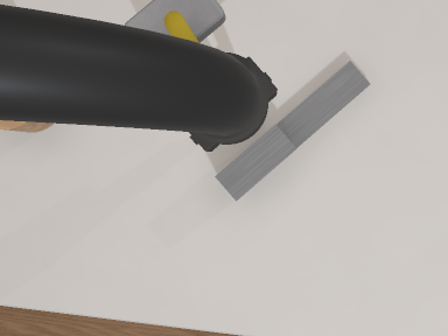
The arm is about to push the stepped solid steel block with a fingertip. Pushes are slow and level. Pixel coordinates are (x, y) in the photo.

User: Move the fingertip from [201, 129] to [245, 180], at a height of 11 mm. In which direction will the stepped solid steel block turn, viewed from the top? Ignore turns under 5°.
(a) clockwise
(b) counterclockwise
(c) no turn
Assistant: b
